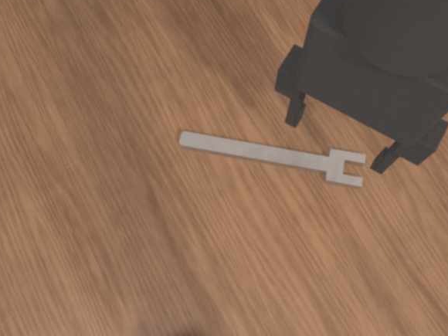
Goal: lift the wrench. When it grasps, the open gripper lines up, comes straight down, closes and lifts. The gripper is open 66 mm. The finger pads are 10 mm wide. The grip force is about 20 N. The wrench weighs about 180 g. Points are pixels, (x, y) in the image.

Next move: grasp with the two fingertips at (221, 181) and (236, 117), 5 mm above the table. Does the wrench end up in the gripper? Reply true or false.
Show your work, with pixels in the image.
Way in: clear.
The fingers overlap it by 3 mm from their tips.
Width at the pads: 14 mm
Once gripped, the pads press on it head-on.
Weight: about 180 g
Center of mass: (279, 157), 47 mm horizontally from the middle of where it's gripped
The pads can hold that.
Answer: true
